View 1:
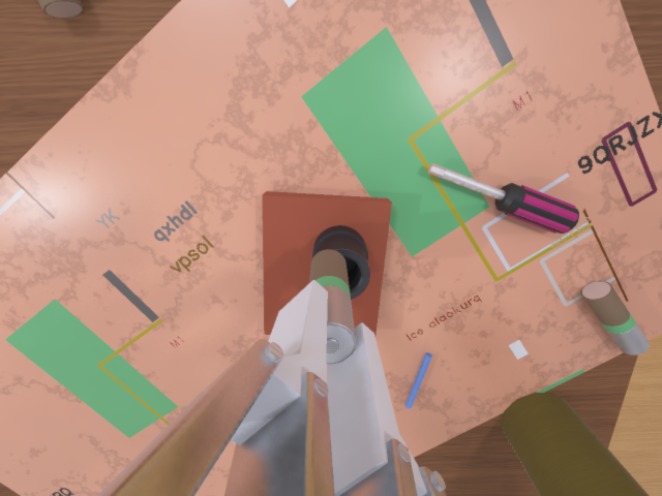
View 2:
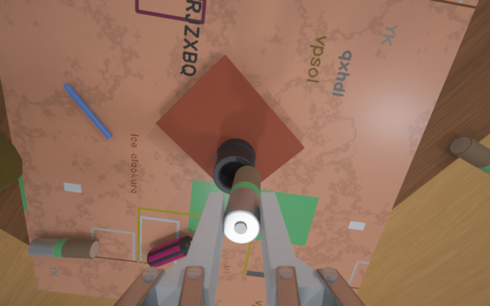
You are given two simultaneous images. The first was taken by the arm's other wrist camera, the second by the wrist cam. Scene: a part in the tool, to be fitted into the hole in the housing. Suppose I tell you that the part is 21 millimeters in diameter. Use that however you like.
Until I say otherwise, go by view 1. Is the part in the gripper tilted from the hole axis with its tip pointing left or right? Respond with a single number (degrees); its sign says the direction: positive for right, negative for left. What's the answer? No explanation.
-0.7
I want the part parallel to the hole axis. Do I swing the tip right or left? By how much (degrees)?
0.7° right
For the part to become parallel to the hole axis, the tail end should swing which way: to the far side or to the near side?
near side
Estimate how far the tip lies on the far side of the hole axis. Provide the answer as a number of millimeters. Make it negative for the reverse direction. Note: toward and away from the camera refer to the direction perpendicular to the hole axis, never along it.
-8
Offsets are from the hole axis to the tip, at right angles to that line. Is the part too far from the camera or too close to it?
Too close to the camera, by 8 mm.
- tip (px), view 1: [328, 265]
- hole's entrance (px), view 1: [341, 275]
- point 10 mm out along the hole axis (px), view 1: [342, 283]
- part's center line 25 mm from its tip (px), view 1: [329, 286]
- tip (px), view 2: [247, 177]
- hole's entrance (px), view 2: [234, 176]
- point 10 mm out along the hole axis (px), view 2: [233, 181]
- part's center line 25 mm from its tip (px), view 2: [246, 190]
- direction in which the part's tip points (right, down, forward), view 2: [0.07, -0.29, 0.95]
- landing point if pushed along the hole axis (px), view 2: [247, 176]
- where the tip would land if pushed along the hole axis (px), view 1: [328, 263]
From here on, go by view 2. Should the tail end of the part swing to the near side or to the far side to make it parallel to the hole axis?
far side
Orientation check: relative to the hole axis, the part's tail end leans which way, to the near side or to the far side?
near side
